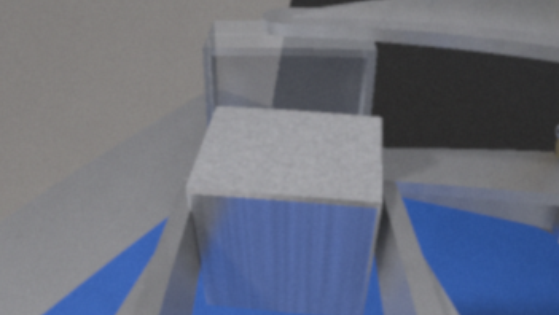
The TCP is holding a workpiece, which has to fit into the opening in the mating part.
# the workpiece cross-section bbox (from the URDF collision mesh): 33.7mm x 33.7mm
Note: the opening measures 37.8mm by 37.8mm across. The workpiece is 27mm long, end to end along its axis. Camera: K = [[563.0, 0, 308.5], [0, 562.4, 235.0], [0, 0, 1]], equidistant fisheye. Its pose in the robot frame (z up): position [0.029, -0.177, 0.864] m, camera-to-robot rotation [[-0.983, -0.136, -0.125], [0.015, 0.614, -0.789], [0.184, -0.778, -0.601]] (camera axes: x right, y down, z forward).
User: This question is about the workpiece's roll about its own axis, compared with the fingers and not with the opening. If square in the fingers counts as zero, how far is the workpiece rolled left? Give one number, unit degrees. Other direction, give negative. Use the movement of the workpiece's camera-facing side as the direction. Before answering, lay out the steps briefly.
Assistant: Across its leading end, its midline runs from (226, 166) to (369, 177)
Square in the fingers, that would run from (226, 166) to (369, 178)
So it's rolled about 0°
Final answer: 0

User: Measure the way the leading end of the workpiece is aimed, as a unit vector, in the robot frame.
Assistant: [-0.08, -0.98, 0.17]

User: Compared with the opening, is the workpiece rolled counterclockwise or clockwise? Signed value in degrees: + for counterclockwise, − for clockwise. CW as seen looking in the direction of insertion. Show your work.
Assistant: Across its leading end, its midline runs from (226, 166) to (369, 177)
Matched to the opening, that would run from (226, 166) to (369, 177)
So it's rolled about 0°
Final answer: 0

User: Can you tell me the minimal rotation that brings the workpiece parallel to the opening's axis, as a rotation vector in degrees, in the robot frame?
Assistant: [9, 0, 5]

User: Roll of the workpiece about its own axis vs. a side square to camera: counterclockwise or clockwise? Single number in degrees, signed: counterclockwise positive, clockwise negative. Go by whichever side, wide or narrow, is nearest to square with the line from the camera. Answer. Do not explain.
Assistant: 6

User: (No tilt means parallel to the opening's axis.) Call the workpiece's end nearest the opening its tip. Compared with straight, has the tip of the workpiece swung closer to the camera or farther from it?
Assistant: closer

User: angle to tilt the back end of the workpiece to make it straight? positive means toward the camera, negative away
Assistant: +8°

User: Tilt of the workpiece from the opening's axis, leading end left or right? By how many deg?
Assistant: 6° right

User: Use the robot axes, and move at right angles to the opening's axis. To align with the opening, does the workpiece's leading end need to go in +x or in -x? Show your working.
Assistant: Move right ≈ -2.2 mm, along [-0.99, -0.01, 0.16]
Move away from the camera ≈ -0.1 mm, along [-0.16, -0.02, -0.99]
x: -2.2 × -0.99 + -0.1 × -0.16 = 2.2 mm
Final answer: +x
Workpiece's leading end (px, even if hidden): (297, 171)
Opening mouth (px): (288, 124)
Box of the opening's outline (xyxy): [211, 55, 367, 186]
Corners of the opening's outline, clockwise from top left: (211, 55), (367, 57), (356, 186), (219, 184)
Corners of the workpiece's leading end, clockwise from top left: (221, 107), (377, 118), (362, 228), (231, 217)
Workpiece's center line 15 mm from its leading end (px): (289, 219)
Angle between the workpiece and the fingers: 12°
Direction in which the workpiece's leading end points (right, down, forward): [0.09, -0.72, 0.68]
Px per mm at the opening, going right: 3.9
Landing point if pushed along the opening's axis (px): (297, 124)
